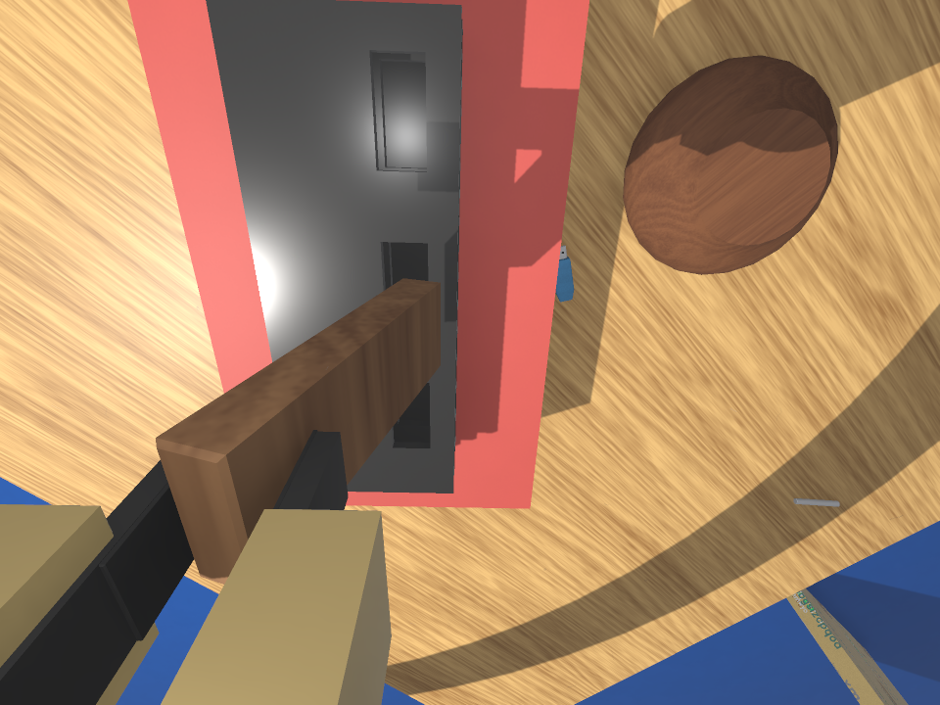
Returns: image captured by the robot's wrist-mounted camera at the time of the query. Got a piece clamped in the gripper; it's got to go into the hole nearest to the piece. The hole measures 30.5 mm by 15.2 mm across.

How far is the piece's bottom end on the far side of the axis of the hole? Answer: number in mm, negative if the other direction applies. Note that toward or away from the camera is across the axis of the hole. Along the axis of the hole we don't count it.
2.1
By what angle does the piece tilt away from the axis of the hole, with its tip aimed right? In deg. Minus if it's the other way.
16
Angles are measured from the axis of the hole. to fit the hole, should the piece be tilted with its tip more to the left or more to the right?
left
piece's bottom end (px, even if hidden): (423, 322)
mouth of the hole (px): (405, 288)
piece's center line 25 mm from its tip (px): (387, 356)
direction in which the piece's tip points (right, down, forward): [0.28, -0.41, 0.87]
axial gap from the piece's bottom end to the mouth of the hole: 18.9 mm
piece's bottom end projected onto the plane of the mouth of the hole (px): (428, 301)
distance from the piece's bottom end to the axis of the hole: 8.9 mm
